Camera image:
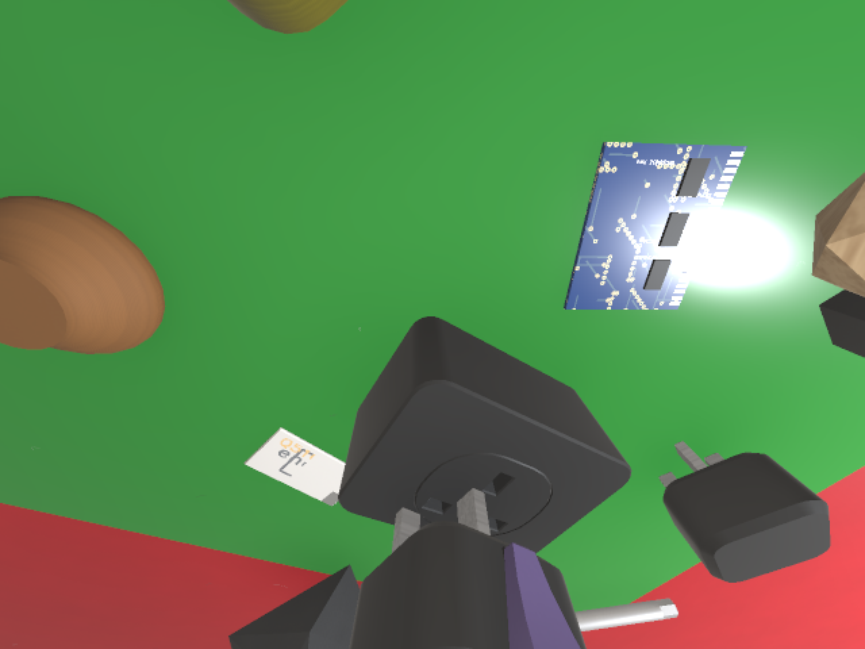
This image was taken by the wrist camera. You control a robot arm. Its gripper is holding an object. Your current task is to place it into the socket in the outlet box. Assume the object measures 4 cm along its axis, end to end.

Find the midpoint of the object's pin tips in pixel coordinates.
(455, 509)
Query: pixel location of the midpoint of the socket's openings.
(483, 498)
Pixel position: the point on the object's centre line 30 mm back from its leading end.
(463, 646)
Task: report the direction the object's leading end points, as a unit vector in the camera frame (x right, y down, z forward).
[0.01, -0.44, 0.90]
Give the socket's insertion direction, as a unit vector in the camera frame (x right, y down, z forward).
[-0.06, -0.46, 0.89]
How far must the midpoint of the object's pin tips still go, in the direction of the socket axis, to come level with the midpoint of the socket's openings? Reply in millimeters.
1 mm
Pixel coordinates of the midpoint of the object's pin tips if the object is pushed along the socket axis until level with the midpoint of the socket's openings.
(454, 505)
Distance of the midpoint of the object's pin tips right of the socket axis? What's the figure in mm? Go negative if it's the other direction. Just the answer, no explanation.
-9
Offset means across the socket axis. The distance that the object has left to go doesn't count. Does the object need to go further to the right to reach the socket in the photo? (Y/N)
Y
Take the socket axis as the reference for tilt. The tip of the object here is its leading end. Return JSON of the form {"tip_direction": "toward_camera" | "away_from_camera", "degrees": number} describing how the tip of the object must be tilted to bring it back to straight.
{"tip_direction": "toward_camera", "degrees": 2}
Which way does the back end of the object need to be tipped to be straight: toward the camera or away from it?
The back end needs to be tipped away from the camera.
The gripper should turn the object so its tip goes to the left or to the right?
So the tip goes to the left.
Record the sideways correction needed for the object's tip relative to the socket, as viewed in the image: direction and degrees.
Left, 4°
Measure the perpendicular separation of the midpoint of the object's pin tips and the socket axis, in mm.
9 mm
